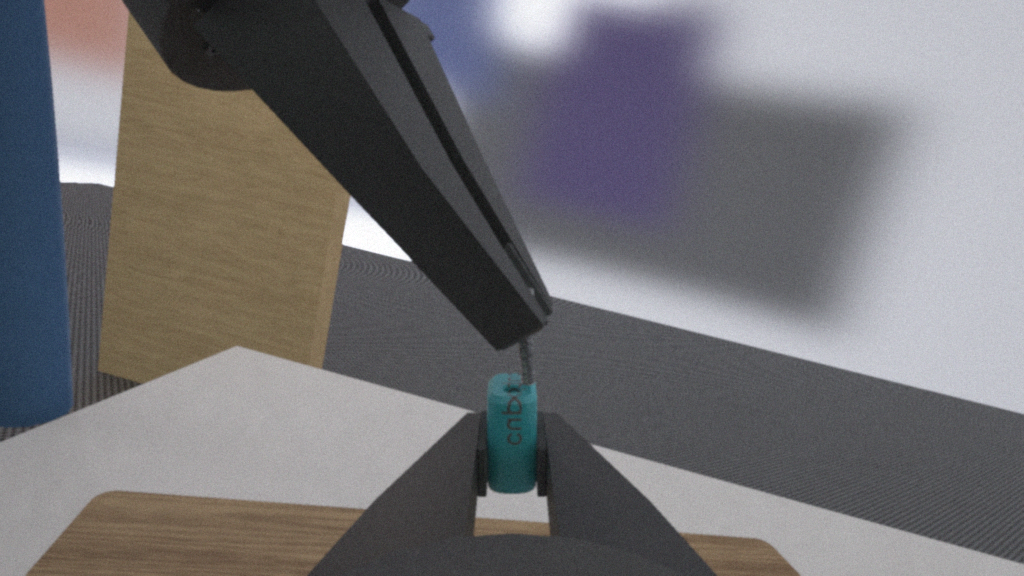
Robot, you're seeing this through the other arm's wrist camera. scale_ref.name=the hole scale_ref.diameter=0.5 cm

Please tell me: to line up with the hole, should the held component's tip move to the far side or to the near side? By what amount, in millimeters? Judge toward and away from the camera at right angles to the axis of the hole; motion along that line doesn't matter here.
3 mm to the near side

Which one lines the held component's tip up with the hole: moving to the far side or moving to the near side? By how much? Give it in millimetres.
3 mm to the near side

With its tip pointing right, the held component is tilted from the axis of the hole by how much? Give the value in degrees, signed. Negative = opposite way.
4

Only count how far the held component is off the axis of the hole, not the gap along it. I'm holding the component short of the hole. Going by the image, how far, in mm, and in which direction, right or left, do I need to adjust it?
4 mm, left

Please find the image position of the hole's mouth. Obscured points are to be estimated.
[511, 388]

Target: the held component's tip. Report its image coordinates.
[528, 383]

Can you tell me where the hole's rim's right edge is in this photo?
[521, 388]

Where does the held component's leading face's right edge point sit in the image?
[534, 382]

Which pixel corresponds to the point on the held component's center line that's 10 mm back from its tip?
[525, 349]

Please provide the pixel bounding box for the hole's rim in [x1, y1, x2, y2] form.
[502, 385, 520, 392]

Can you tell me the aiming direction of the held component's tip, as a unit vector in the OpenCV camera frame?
[0.07, 0.96, 0.25]

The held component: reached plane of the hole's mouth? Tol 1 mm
yes

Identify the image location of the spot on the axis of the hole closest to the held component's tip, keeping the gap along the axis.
[511, 387]

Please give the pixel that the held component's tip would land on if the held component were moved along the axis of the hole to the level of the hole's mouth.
[528, 383]

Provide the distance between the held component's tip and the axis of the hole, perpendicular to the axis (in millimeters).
6
